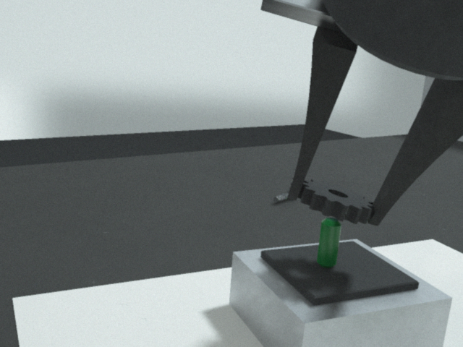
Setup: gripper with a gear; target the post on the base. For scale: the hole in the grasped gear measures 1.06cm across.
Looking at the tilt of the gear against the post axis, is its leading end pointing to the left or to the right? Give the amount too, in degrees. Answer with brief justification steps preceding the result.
Leading end at (333, 207)
10 mm back along its center line: (339, 189)
If it were straight, that would be at (335, 189)
The difference has a component of 4.1 px to the right
At about 2.02 px/mm, that's 4.1 / 2.02 = 2.0 mm
Its rear end leans asin(2.0 / 10) = 12° that way, so its leading end points to the left
Final answer: Left, 12 degrees

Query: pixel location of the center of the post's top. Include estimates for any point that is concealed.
(331, 219)

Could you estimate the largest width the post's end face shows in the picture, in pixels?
12 px

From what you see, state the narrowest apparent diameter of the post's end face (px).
4 px

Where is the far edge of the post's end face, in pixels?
(332, 217)

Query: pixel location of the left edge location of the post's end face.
(325, 218)

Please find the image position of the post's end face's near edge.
(331, 221)

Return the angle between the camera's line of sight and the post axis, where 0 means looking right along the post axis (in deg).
72 degrees

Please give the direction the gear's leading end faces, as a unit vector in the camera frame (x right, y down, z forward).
[-0.27, 0.93, 0.26]

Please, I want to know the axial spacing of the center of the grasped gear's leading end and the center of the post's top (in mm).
6.3 mm

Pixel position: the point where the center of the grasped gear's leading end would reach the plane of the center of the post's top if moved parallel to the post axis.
(331, 219)

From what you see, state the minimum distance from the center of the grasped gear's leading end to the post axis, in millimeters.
0.1 mm
